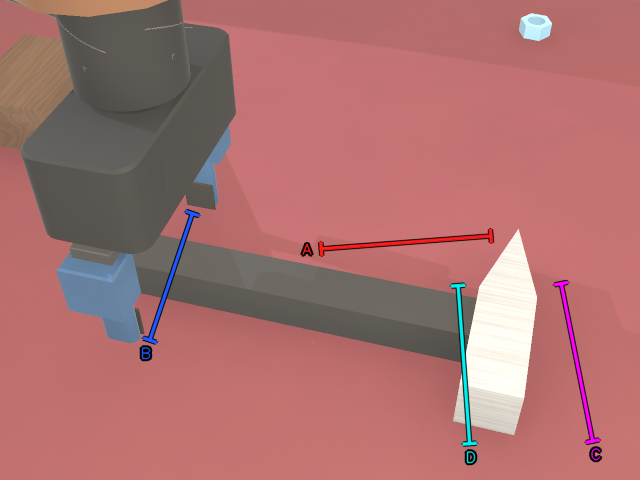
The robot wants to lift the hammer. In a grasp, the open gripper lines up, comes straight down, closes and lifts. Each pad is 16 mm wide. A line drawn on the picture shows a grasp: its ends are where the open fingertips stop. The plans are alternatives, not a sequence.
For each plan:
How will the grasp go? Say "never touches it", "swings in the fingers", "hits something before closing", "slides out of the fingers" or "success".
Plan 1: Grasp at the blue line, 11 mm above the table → swings in the fingers
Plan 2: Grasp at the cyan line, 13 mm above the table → success
